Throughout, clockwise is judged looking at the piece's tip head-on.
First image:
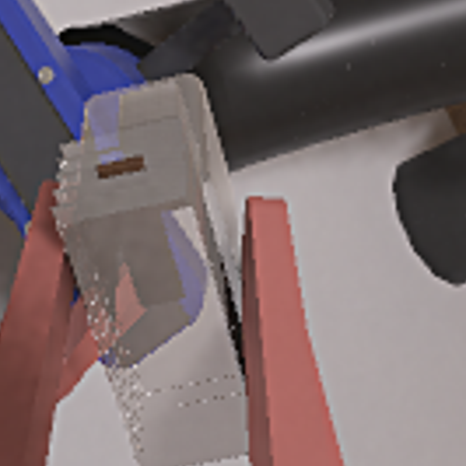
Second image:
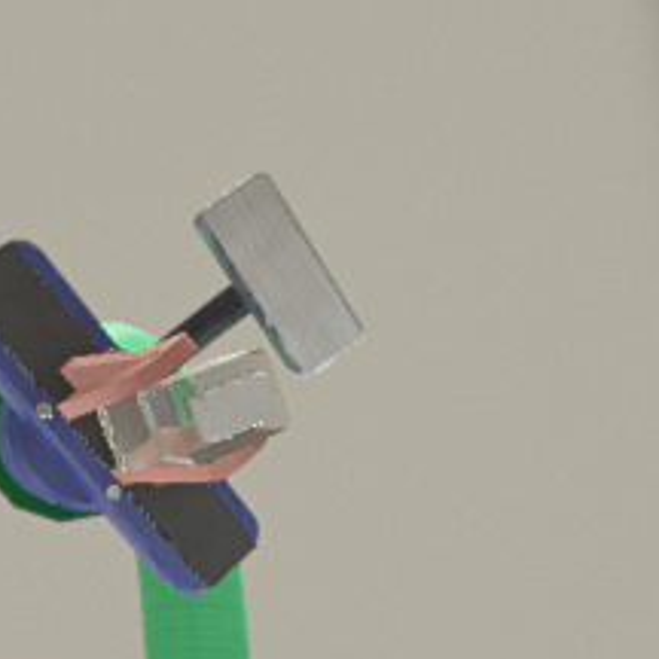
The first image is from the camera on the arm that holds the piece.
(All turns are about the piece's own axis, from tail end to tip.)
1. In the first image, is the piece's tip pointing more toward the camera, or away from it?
Away

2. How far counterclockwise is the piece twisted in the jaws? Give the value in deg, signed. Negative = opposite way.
-17.6

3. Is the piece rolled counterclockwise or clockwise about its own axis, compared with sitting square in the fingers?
Clockwise
